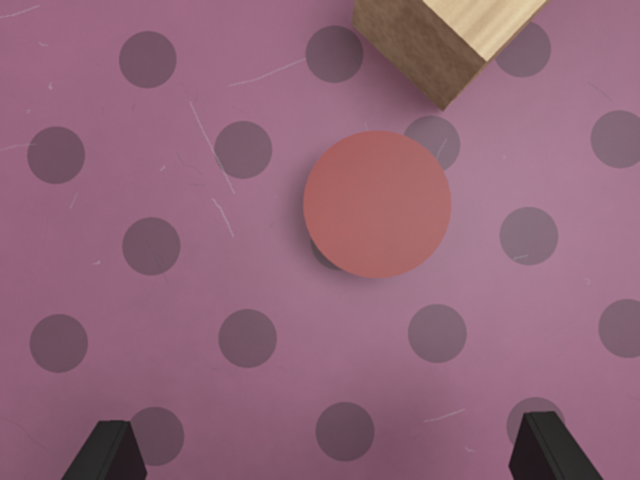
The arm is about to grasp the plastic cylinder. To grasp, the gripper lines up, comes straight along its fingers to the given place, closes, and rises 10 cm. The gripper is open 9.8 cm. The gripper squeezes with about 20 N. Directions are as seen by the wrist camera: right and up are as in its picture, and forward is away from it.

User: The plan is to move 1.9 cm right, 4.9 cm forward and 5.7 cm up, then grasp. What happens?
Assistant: It's held firmly, and lifts cleanly.

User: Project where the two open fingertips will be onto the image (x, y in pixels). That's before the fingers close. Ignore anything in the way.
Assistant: (245, 233) and (508, 227)

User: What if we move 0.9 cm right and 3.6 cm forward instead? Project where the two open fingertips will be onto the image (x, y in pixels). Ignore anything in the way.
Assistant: (210, 397) and (494, 391)

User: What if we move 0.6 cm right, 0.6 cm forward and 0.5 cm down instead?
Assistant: (171, 454) and (527, 447)

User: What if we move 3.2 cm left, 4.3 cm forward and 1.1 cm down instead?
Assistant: (100, 422) and (372, 416)
